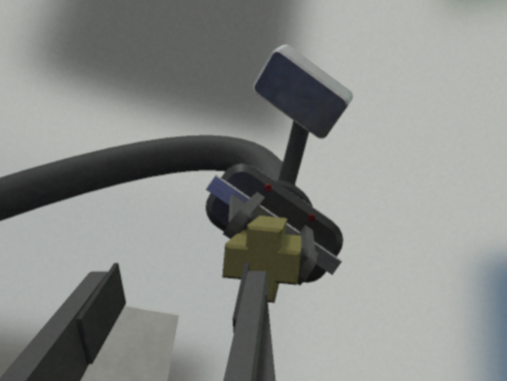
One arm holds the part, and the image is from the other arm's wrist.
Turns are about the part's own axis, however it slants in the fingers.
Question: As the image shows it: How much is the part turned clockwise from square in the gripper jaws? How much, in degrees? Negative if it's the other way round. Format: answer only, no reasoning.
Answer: -29
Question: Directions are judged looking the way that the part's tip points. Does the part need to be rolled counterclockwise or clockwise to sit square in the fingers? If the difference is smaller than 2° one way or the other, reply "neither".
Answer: Counterclockwise
